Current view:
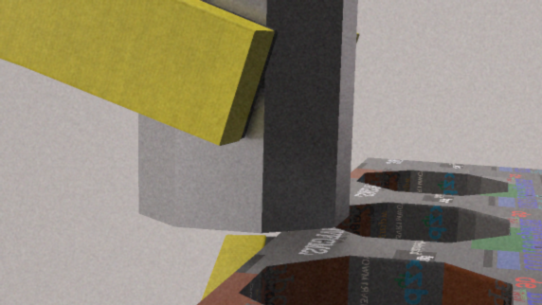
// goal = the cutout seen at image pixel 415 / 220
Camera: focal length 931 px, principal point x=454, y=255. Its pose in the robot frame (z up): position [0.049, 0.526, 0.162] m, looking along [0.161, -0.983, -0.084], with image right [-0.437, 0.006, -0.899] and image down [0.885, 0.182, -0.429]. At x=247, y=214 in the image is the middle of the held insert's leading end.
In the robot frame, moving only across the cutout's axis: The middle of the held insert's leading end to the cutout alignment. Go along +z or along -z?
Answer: -z
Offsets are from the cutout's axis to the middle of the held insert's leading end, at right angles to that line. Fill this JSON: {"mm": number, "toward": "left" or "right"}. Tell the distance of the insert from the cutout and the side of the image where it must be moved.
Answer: {"mm": 27.9, "toward": "right"}
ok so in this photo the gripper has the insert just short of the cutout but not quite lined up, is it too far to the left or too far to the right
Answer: too far to the left
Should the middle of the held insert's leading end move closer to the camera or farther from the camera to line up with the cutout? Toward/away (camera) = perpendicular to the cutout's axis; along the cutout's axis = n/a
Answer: farther
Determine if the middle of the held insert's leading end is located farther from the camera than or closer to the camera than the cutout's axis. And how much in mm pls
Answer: closer, 10.9 mm
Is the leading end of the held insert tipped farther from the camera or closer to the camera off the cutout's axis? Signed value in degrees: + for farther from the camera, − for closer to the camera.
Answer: -2
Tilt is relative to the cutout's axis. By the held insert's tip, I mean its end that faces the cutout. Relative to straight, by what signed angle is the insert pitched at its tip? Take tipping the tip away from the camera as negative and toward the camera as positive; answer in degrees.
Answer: +2°
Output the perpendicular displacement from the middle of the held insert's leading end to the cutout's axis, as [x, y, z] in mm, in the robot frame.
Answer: [-10.6, -14.0, -24.2]
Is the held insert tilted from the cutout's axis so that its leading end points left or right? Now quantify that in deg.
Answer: 0°
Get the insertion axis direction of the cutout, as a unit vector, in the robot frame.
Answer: [0.92, -0.05, -0.38]
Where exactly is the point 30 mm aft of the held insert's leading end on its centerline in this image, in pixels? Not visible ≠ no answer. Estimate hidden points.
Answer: x=251, y=21
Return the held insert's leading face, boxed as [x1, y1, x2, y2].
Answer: [143, 199, 346, 232]
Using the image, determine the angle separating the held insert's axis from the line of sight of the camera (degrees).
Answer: 81°
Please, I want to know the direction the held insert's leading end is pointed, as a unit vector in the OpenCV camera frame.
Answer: [-0.06, 0.98, 0.19]
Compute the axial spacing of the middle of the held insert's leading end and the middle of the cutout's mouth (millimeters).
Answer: 2.0 mm
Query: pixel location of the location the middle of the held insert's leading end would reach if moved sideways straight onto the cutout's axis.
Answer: x=416, y=209
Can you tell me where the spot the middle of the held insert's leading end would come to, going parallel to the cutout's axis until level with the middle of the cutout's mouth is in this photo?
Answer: x=247, y=226
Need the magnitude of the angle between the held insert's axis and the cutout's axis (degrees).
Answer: 2°
